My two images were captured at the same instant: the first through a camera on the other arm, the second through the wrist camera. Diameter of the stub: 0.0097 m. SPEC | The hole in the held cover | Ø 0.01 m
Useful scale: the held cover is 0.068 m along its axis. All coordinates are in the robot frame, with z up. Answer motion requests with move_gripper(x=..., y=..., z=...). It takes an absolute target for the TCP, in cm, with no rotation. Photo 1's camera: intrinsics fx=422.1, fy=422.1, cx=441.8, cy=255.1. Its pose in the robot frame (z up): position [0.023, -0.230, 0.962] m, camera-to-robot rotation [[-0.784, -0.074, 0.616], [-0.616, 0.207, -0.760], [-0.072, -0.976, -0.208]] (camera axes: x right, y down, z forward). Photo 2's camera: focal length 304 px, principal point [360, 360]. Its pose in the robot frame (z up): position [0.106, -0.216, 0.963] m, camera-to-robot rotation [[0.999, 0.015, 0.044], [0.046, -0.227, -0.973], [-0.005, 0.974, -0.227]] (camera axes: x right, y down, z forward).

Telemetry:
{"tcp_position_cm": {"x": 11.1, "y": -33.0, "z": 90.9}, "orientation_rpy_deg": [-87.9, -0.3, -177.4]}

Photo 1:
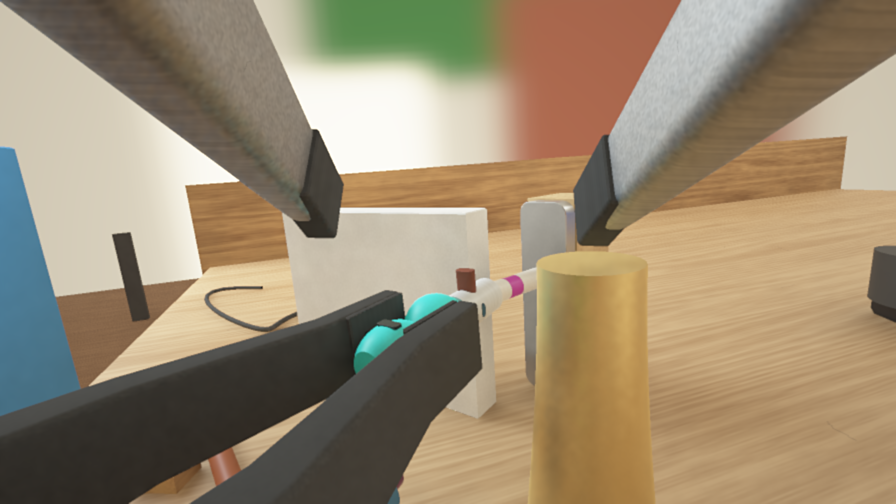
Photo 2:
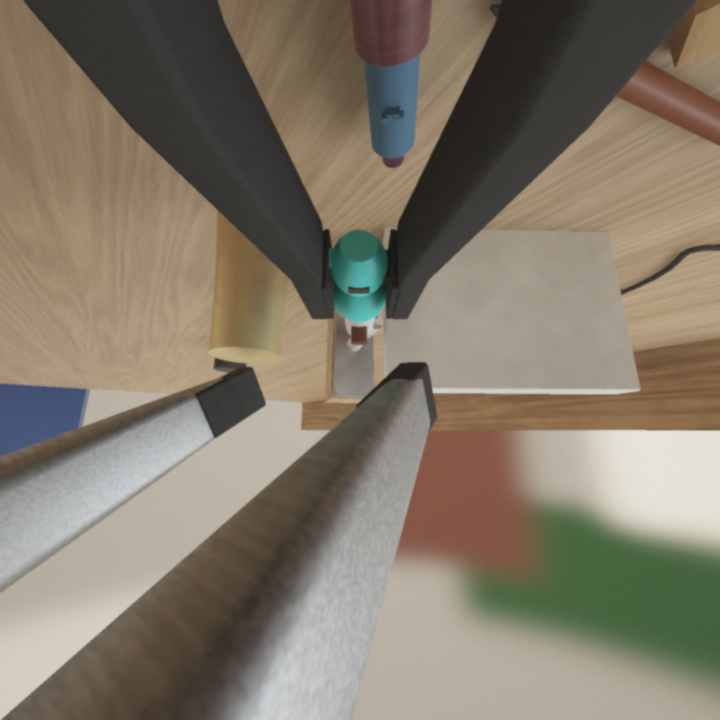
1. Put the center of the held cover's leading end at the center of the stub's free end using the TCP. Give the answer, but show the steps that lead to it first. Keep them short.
Now at {"x": 11.1, "y": -33.0, "z": 90.9}
Move by {"x": 0.8, "y": -0.4, "z": -0.4}
x: 11.1 + 0.8 = 11.9
y: -33.0 - 0.4 = -33.4
z: 90.9 - 0.4 = 90.5
=> move_gripper(x=11.9, y=-33.4, z=90.5)
